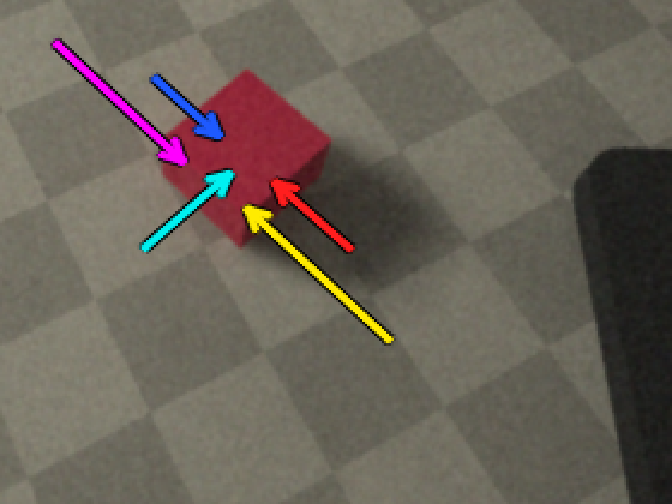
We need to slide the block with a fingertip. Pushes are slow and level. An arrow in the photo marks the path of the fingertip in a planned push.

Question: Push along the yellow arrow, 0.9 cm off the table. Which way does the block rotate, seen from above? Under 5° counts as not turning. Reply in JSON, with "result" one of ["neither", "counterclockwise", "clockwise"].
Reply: {"result": "clockwise"}
